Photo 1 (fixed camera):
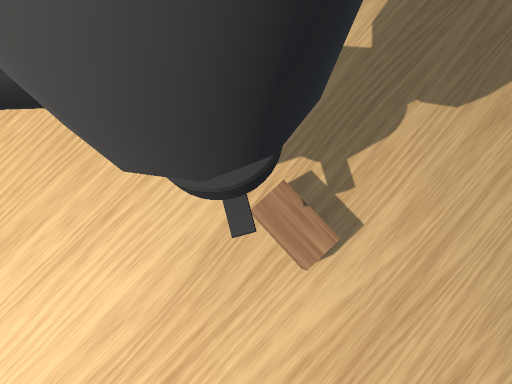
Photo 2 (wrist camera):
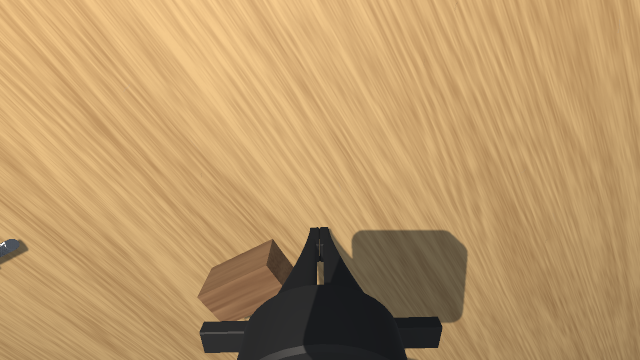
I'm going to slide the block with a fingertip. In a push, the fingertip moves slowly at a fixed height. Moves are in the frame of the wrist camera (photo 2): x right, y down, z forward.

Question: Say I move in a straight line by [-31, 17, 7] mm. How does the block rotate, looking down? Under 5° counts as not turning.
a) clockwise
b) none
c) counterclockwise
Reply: b

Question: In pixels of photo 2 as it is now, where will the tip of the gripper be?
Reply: [273, 257]
